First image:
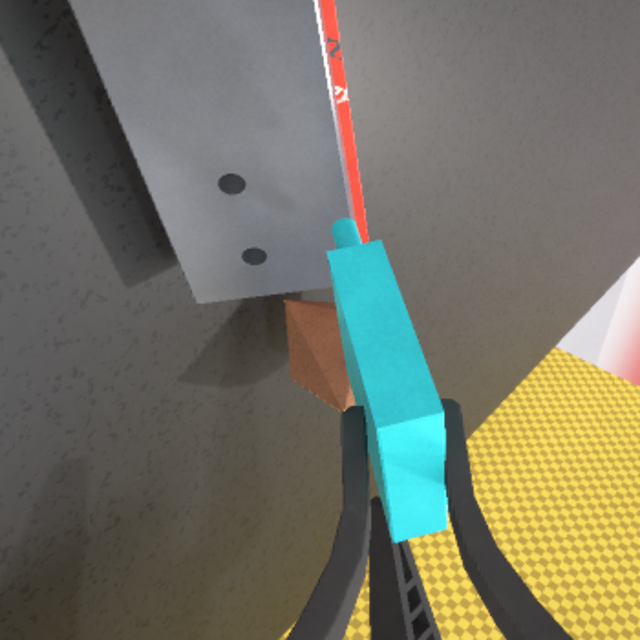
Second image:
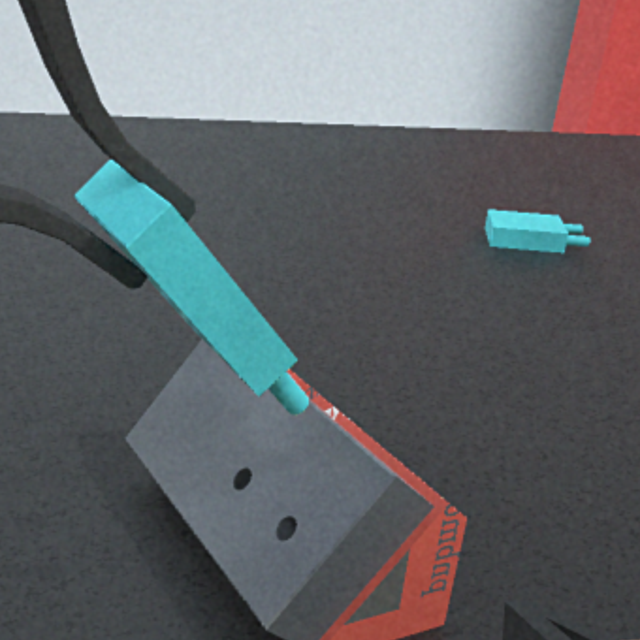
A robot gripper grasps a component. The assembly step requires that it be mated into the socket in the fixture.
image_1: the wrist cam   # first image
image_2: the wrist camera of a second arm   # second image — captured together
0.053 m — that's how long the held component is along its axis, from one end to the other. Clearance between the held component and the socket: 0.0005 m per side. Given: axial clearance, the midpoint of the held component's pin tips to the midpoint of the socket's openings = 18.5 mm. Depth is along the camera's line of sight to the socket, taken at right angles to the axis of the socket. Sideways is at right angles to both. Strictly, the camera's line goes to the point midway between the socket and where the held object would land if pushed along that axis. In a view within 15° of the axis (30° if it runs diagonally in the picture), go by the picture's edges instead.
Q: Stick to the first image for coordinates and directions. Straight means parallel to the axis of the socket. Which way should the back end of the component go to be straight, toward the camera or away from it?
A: Away from the camera, by 4°.
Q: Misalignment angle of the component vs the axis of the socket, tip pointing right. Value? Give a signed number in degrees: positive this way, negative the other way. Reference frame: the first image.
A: -8
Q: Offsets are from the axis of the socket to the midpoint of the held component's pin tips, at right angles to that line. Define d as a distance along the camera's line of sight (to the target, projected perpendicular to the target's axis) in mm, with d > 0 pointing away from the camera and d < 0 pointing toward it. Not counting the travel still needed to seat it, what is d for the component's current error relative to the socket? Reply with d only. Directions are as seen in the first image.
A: -4
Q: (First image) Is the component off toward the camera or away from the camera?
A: toward the camera
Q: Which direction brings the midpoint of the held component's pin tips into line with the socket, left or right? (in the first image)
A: left
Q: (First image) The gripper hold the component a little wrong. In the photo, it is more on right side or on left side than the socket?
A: Right side
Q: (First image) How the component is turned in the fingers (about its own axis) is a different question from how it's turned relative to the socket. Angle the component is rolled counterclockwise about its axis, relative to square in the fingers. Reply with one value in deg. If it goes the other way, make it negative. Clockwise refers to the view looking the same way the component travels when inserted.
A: 0
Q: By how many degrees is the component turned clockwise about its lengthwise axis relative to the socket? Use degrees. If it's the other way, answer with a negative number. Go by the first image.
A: 1
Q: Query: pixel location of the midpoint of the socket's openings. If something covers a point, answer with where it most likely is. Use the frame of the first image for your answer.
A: (243, 222)
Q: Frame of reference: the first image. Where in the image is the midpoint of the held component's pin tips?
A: (349, 266)
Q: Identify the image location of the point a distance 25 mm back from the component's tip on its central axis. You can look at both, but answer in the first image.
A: (376, 355)
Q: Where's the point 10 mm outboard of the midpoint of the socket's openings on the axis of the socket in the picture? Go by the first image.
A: (241, 253)
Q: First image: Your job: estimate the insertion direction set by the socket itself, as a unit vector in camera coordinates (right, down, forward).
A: [-0.07, -0.72, 0.69]
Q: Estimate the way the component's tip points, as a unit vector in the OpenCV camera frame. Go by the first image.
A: [-0.22, -0.66, 0.72]
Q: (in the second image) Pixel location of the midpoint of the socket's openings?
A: (263, 502)
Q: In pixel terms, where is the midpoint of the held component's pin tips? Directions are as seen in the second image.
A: (277, 384)
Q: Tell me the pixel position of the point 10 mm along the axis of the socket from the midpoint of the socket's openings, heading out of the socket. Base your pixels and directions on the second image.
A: (235, 485)
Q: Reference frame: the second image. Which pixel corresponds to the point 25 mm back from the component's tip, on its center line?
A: (209, 306)
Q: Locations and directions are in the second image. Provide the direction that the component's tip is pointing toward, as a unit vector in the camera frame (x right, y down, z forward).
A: [0.55, 0.52, 0.65]
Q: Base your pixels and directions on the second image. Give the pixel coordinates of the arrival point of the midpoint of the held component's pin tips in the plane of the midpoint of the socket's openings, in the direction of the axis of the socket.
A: (326, 424)
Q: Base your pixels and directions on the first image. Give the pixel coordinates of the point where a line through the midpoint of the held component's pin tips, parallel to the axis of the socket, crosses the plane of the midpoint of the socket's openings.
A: (344, 208)
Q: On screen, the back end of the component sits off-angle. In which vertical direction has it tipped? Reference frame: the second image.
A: Up
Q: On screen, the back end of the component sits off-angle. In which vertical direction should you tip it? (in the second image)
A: Down
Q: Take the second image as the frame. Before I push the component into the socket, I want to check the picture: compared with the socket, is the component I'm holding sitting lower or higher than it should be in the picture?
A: higher
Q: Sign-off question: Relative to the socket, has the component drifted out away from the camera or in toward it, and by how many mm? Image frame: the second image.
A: In toward the camera, 2 mm
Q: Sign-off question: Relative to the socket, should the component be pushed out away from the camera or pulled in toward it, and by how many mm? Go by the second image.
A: Out away from the camera, 2 mm
